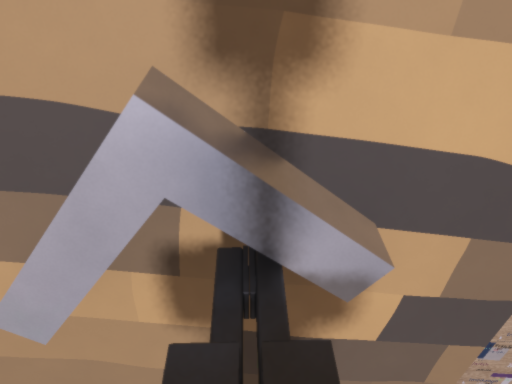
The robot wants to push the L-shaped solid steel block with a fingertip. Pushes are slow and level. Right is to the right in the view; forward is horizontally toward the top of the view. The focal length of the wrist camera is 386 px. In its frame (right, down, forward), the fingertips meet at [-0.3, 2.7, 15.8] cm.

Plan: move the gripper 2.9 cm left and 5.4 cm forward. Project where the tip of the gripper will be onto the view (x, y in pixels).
[157, 140]

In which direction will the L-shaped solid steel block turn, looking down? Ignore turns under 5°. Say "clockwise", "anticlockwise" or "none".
anticlockwise

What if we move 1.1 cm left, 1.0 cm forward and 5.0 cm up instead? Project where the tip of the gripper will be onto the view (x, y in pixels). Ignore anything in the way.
[211, 356]

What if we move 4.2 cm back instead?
[249, 322]

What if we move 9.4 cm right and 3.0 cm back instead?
[454, 300]

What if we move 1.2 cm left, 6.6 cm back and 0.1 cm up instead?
[225, 355]

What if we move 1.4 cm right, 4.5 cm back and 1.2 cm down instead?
[277, 304]
